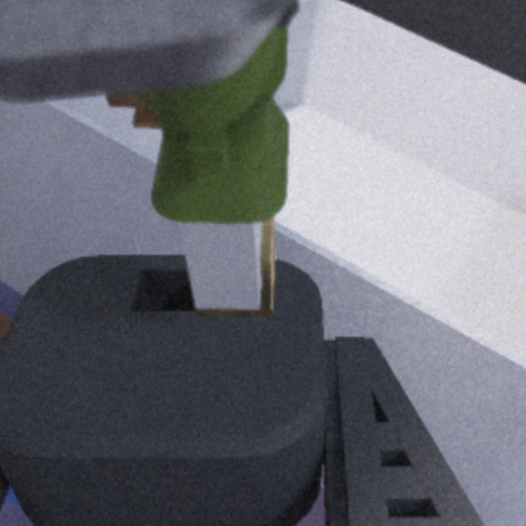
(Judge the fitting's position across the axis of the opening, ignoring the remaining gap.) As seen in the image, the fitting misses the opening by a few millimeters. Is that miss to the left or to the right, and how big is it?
To the right, 7 mm

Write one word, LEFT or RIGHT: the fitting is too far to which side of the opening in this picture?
RIGHT

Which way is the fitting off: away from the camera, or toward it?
toward

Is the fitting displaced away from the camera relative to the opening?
No

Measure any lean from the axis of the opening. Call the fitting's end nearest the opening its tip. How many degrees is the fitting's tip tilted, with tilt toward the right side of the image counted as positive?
2°

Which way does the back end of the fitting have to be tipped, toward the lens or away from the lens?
Away from the lens
